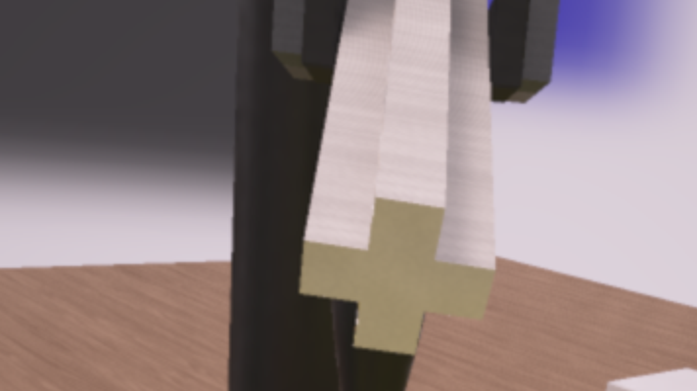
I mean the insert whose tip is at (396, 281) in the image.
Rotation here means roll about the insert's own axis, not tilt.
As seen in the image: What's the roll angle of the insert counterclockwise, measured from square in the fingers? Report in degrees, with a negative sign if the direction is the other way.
-4
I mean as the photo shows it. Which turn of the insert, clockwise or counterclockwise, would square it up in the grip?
counterclockwise
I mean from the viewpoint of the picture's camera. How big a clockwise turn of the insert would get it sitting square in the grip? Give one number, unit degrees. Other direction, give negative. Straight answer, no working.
-4
